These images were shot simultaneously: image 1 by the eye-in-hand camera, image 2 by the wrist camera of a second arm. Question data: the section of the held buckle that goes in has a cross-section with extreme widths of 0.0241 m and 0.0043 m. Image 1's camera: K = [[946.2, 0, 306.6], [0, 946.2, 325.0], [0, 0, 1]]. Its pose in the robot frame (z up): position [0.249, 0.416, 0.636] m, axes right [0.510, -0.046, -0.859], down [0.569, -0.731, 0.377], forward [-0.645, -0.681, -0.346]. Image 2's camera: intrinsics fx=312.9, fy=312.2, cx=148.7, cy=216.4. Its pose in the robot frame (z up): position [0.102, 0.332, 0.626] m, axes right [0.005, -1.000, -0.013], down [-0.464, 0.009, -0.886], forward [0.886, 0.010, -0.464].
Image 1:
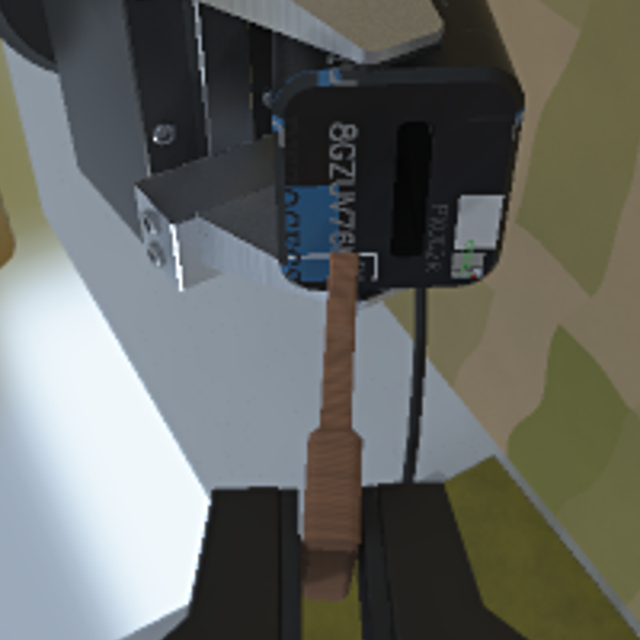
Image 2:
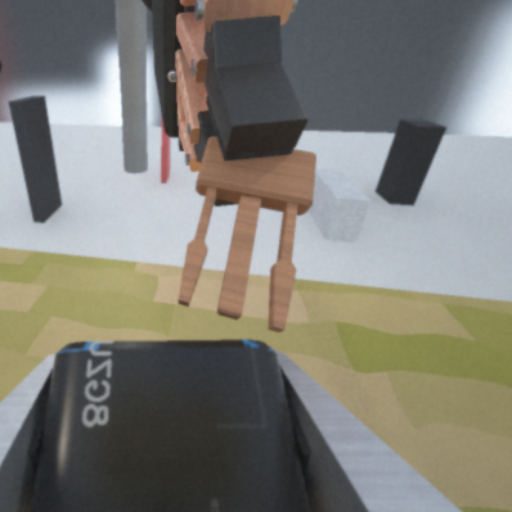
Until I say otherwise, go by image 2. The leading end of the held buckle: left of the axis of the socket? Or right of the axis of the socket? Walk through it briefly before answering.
Leading end at (228, 316), socket at (163, 359)
Gap along the axis ≈ 6.5 mm
Pushed straight in, it lands at (233, 348)
Its miss has a component of 69.9 px right
Scale that way ≈ 4.7 px/mm
Offset = 69.9 / 4.7 = 14.9 mm
Final answer: right
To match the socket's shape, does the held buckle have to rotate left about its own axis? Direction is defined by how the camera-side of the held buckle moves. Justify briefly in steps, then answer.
Across its leading end, its midline runs from (178, 301) to (282, 331)
Matched to the socket, that would run from (178, 301) to (281, 331)
So it's rolled about 2° left
Final answer: no
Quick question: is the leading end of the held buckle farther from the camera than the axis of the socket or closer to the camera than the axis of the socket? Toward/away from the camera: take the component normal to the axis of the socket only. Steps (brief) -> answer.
Image 2: leading end at (228, 316), socket at (163, 359)
Image 1: leading end at (341, 290), socket at (411, 193)
Let g be the gap along the axis, d the offset away from image 2's camera, and s the offset to the right in image 2
s ≈ 14.9 mm
In image 2 it looks 8.1 mm out along the axis: 0.99 g - 0.15 d + 0.01 s = 8.1
In image 1 it looks -13.8 mm across the axis (right is positive): 0.95 d - 0.3 s = -13.8
Solving: g = 6.5 mm, d = -9.8 mm
Final answer: closer
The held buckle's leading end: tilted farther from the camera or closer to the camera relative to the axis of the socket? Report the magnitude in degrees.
4 deg farther
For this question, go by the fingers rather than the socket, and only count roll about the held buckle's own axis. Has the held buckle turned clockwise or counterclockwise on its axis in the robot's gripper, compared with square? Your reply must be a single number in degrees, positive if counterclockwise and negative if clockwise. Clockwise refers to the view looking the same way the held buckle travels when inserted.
-1
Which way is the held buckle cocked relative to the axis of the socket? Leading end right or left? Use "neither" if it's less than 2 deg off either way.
left
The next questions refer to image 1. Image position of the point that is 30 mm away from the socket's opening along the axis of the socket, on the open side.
(436, 324)
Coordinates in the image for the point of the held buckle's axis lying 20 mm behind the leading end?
(335, 404)
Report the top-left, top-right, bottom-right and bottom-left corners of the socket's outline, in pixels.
(397, 122), (434, 121), (422, 256), (390, 257)
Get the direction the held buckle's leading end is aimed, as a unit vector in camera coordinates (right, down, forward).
[0.06, -0.87, 0.49]
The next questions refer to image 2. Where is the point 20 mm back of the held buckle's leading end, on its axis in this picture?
(243, 233)
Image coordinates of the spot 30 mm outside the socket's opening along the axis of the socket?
(160, 244)
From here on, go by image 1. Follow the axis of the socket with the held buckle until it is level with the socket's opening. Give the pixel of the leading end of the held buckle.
(338, 265)
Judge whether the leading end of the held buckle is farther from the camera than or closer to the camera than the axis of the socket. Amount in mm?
12.2 mm farther
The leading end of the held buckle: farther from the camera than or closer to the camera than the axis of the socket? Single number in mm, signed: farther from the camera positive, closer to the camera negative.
+12.2
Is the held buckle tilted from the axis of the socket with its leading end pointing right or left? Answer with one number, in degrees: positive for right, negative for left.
+8
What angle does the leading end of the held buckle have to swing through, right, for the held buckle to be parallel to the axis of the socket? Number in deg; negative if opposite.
-8
